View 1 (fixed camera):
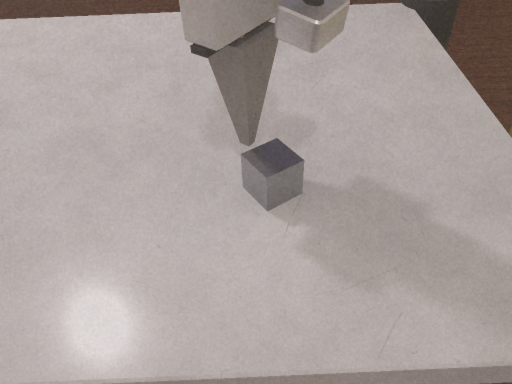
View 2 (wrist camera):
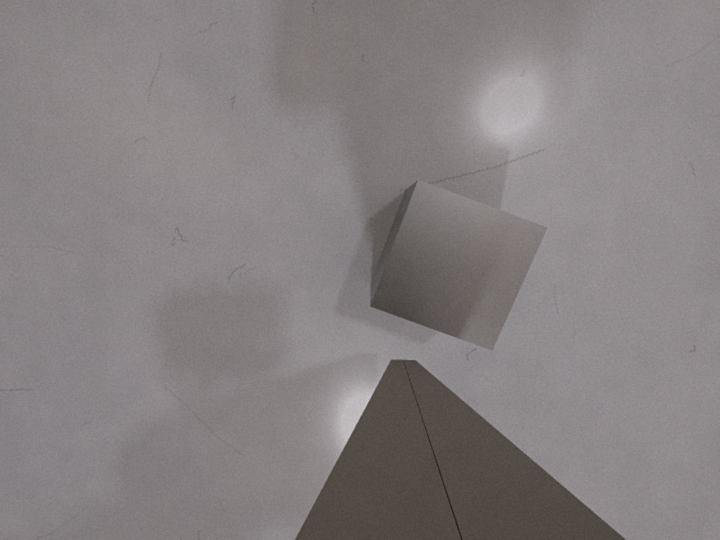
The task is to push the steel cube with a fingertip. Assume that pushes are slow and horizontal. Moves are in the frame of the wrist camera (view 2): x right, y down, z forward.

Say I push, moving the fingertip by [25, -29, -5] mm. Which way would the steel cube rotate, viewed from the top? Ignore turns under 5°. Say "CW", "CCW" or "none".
CCW

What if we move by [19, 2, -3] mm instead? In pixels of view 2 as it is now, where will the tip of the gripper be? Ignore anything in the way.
[463, 382]
